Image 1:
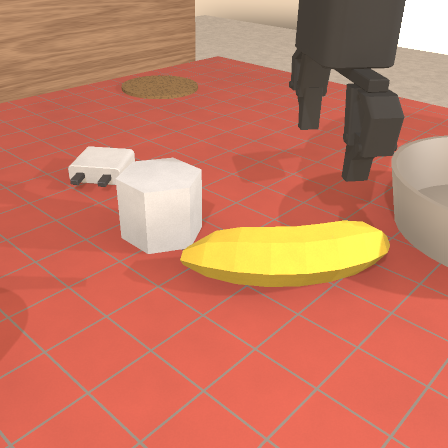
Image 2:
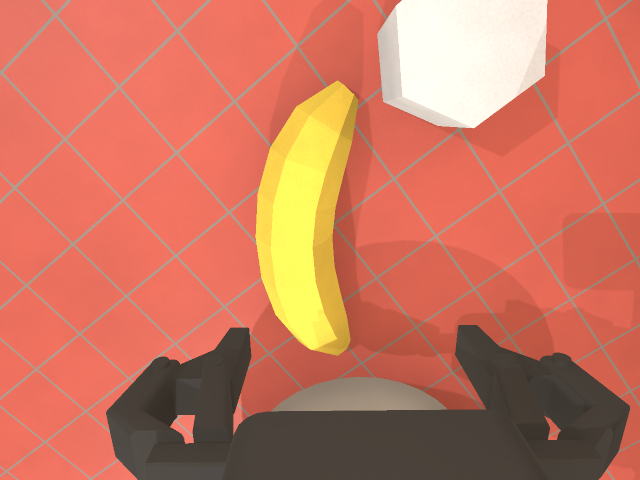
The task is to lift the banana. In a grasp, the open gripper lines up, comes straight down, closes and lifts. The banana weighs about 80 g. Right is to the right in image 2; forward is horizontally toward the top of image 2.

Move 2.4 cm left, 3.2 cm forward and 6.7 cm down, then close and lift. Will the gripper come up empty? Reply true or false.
false
